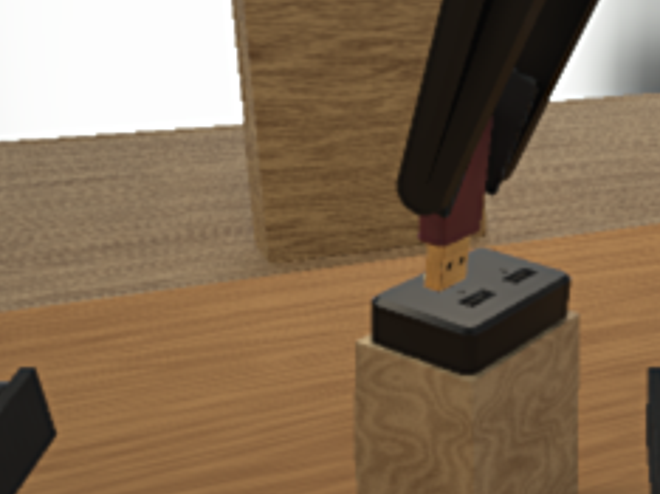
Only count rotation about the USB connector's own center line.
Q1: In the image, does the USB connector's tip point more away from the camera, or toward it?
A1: Away
